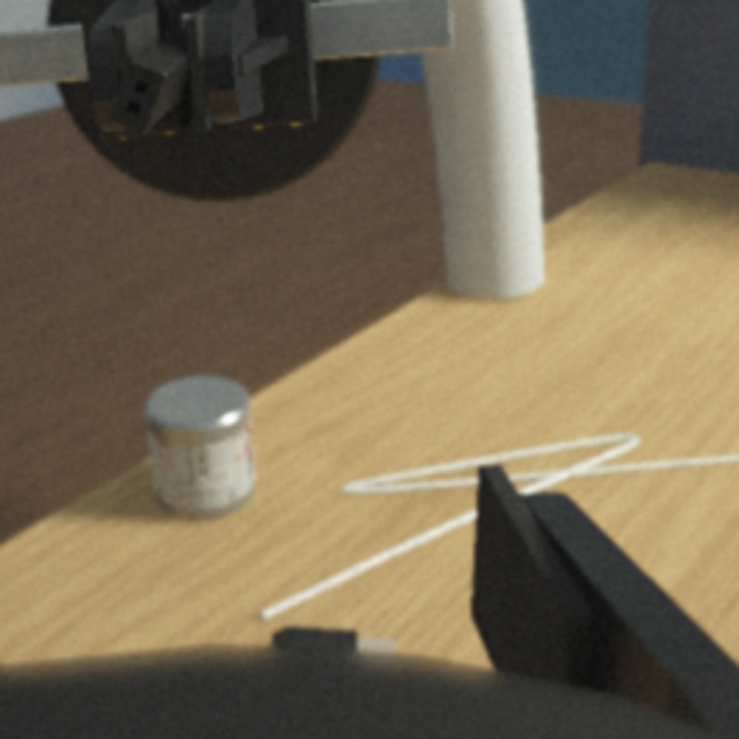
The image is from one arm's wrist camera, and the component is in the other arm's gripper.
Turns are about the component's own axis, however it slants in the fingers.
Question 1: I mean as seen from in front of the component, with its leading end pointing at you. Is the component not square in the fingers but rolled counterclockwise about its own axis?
No
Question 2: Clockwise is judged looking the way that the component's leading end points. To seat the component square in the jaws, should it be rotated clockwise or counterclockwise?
Clockwise
